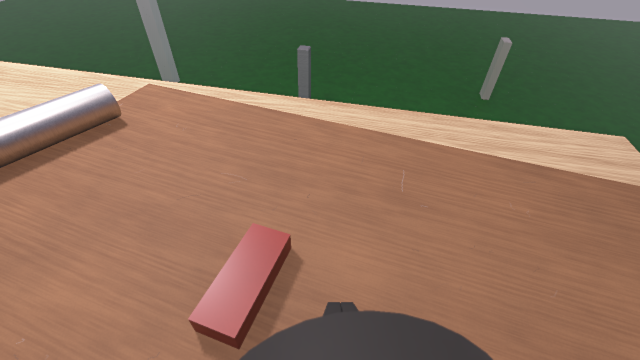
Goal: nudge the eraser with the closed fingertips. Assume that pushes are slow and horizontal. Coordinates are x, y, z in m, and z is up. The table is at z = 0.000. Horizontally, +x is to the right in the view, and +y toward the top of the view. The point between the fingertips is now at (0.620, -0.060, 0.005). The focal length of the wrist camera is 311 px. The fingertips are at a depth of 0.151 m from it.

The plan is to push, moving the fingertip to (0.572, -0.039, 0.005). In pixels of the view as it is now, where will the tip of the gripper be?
(247, 268)

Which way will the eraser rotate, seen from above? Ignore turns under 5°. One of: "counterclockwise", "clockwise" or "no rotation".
counterclockwise

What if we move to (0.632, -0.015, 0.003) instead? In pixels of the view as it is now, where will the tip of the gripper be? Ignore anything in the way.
(355, 236)

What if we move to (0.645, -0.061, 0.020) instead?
(395, 296)

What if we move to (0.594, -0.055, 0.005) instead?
(287, 298)

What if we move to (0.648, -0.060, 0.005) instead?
(396, 310)
